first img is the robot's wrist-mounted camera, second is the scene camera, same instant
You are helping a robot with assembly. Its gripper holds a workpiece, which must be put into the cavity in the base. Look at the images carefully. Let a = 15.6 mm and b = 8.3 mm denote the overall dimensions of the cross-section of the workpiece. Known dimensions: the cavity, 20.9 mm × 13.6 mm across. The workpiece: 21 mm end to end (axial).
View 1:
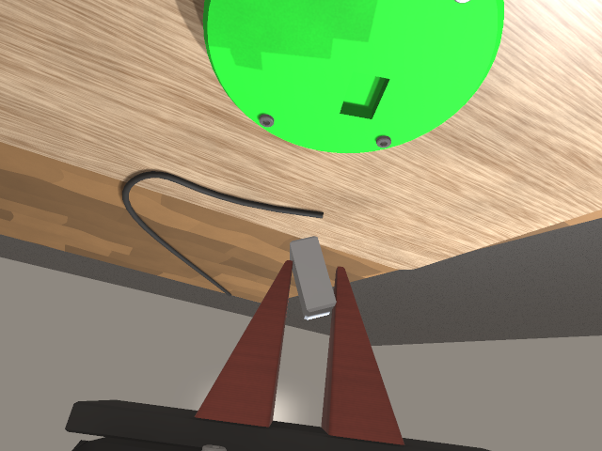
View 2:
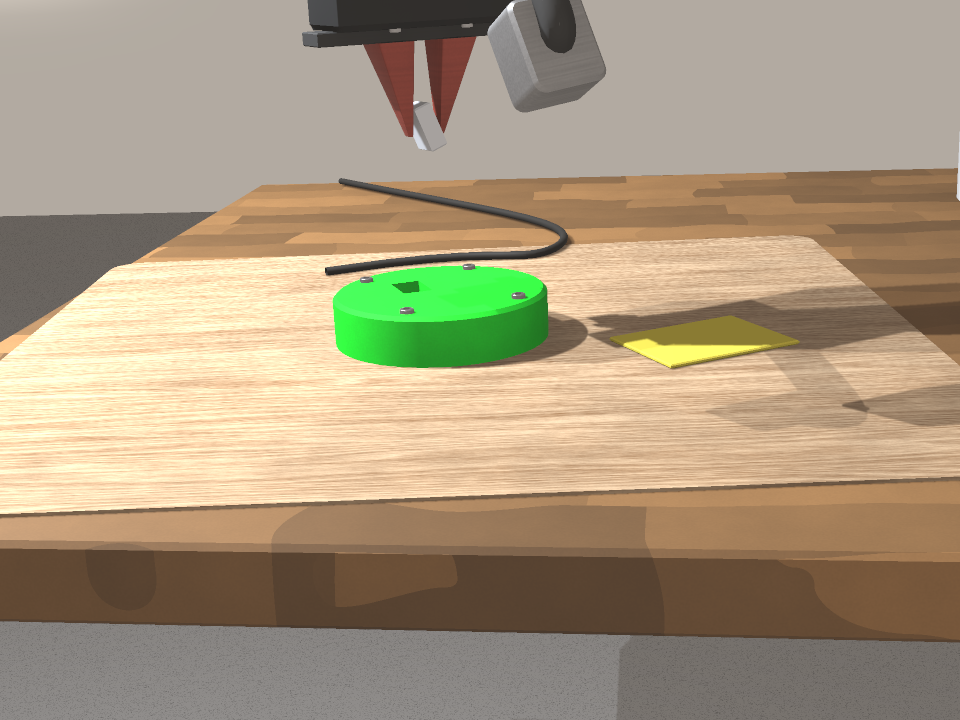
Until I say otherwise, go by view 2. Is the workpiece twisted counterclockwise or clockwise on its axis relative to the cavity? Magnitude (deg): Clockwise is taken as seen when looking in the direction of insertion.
5° counterclockwise

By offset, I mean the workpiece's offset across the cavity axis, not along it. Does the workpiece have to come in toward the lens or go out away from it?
in

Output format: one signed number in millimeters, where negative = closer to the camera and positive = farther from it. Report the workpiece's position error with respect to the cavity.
8

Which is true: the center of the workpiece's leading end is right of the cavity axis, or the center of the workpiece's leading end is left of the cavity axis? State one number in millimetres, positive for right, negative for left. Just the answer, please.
+14

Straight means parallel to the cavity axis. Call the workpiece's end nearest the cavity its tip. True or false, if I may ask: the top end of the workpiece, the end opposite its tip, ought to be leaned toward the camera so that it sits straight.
False

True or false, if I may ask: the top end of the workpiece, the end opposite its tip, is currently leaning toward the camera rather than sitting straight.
True
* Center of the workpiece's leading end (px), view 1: (302, 246)
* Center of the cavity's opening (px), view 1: (363, 97)
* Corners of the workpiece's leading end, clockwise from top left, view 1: (291, 240), (314, 235), (311, 251), (291, 256)
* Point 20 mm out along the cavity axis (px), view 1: (360, 138)
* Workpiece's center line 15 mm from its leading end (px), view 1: (314, 293)
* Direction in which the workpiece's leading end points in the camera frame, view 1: [-0.24, -0.89, 0.38]
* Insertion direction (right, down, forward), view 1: [0.12, -0.89, 0.43]
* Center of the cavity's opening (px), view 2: (411, 287)
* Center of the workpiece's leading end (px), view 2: (433, 147)
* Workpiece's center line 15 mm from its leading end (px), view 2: (420, 117)
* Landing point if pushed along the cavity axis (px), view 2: (440, 281)
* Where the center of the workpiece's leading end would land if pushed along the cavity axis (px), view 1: (320, 97)
